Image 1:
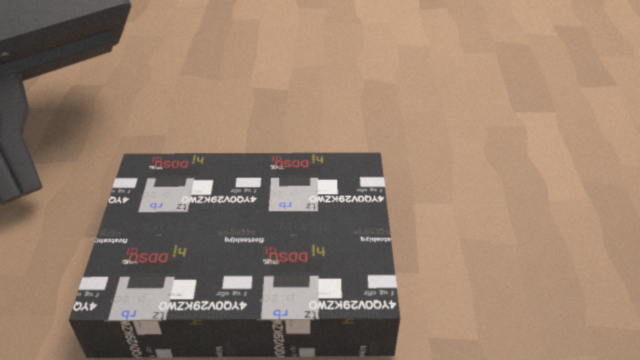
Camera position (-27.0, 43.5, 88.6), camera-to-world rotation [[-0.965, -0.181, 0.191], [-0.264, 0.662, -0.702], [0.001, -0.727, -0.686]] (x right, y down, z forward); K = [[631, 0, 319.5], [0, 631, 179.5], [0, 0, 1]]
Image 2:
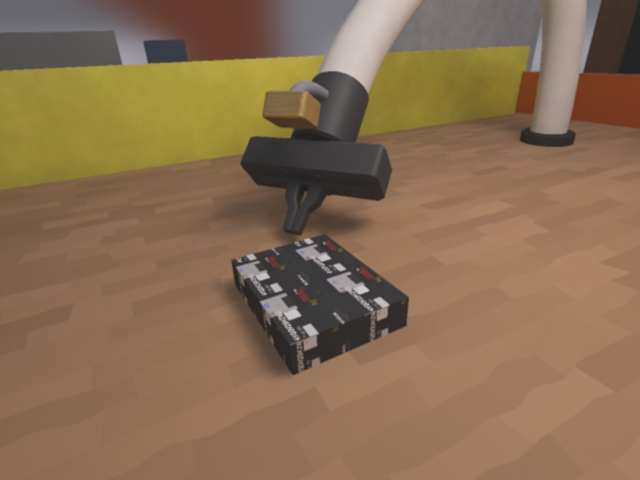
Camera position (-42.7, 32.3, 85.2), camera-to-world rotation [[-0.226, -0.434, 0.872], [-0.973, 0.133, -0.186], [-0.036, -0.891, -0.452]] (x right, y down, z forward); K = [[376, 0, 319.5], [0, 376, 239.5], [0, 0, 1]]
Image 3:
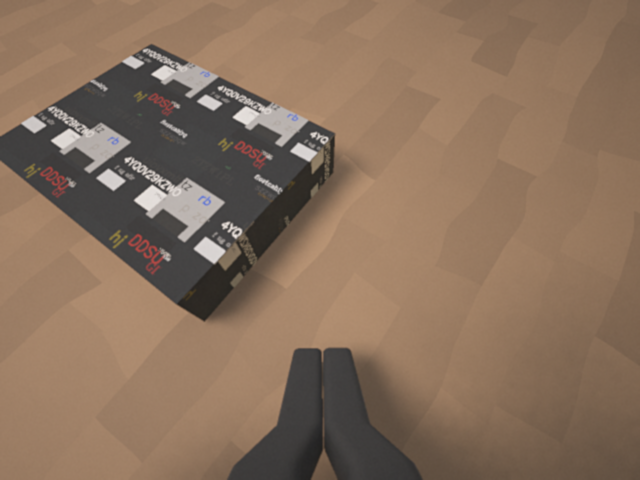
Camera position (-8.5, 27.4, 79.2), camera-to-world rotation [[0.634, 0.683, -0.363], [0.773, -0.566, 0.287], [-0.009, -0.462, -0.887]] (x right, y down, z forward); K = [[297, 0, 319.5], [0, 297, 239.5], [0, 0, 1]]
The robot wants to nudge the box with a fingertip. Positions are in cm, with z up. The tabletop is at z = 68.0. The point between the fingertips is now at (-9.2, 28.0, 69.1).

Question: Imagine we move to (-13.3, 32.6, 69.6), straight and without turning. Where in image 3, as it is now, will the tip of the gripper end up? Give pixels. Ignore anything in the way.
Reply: (346, 194)

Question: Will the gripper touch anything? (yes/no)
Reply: no
